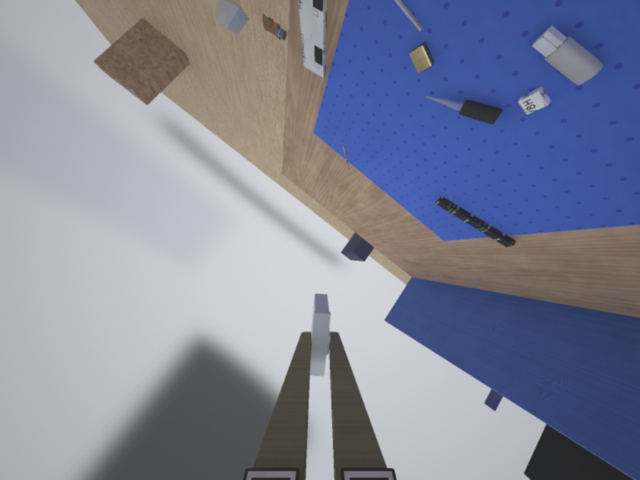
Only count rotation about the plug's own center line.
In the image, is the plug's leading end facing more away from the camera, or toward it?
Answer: Away

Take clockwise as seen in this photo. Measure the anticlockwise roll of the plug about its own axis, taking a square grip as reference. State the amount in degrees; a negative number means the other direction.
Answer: -5

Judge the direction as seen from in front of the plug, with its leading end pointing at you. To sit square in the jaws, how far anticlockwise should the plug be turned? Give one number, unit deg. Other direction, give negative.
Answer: -5

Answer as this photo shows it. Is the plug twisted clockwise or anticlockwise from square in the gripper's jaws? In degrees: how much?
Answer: Clockwise, 5°

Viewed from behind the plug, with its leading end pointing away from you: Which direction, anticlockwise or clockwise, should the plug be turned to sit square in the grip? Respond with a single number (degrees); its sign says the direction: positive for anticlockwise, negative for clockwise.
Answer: 5
